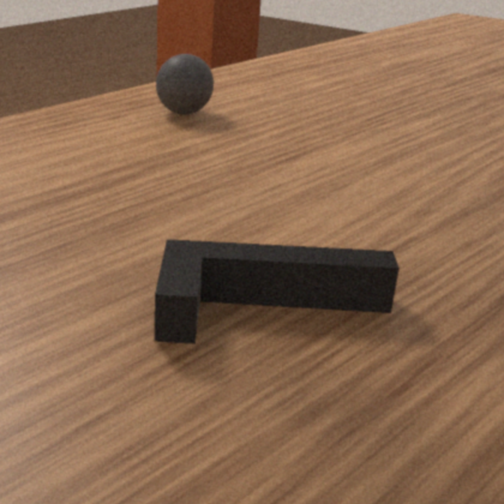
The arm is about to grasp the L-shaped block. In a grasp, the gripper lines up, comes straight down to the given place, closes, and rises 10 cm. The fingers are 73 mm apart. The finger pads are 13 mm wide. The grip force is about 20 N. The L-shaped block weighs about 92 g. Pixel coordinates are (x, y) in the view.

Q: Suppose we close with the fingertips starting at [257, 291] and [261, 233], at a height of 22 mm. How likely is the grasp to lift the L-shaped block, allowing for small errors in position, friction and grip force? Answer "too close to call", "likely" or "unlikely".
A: likely
